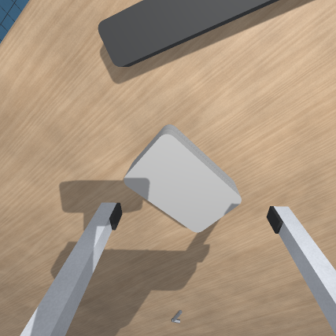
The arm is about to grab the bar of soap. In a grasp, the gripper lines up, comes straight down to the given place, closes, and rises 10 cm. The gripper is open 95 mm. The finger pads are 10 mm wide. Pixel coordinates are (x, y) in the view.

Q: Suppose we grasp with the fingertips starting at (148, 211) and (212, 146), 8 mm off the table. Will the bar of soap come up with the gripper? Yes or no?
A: Yes
